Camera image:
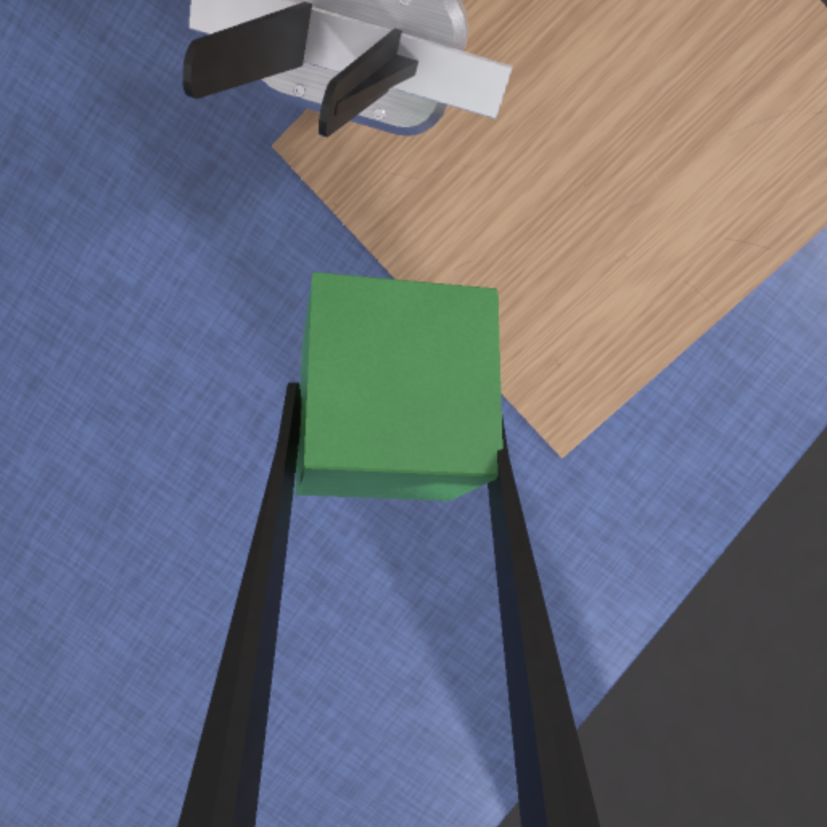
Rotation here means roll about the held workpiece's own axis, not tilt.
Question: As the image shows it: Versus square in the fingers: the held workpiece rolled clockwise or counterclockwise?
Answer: Clockwise
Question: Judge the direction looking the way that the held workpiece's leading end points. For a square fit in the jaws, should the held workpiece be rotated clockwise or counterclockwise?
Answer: Counterclockwise
